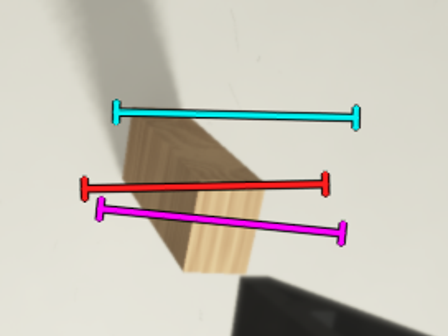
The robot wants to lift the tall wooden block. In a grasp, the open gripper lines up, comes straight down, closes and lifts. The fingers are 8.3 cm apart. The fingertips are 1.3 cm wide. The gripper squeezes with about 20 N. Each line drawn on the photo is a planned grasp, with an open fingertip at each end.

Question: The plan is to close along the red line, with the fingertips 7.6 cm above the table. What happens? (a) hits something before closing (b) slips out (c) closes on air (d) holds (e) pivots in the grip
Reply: d
